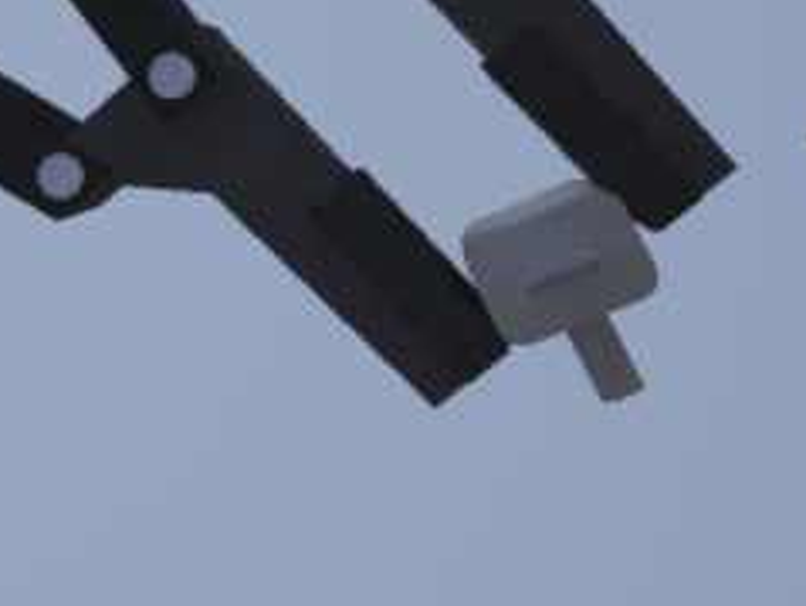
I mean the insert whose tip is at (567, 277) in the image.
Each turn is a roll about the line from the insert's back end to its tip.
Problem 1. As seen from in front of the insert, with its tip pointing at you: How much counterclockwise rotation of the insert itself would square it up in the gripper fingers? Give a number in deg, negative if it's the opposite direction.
+16.3
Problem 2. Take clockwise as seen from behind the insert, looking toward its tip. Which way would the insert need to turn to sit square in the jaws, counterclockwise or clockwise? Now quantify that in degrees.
Clockwise, 16.3°
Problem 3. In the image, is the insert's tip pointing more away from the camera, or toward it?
Toward
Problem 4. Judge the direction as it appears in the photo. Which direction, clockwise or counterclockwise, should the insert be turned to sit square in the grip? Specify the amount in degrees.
Counterclockwise, 16.3°
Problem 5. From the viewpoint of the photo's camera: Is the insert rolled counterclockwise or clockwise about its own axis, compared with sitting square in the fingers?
Clockwise
